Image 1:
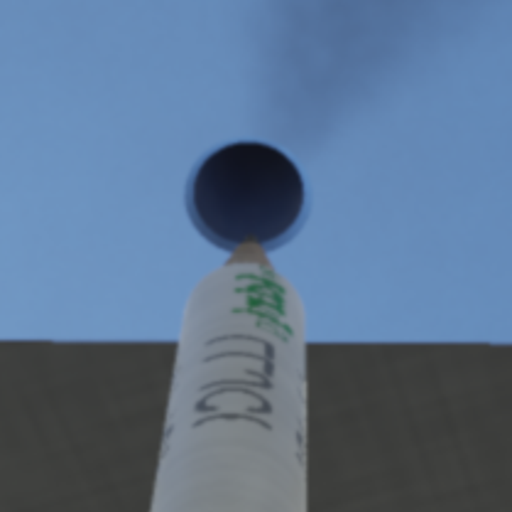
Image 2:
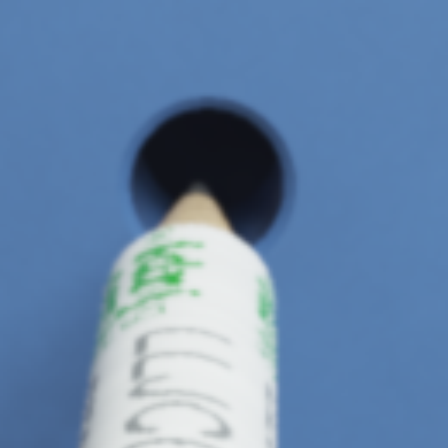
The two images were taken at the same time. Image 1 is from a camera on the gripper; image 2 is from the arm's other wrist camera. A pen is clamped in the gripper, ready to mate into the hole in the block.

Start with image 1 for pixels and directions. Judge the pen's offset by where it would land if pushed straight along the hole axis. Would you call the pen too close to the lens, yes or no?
No

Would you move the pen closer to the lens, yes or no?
Yes

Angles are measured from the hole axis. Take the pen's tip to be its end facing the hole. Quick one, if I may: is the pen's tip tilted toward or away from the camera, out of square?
Away

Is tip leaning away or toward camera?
away
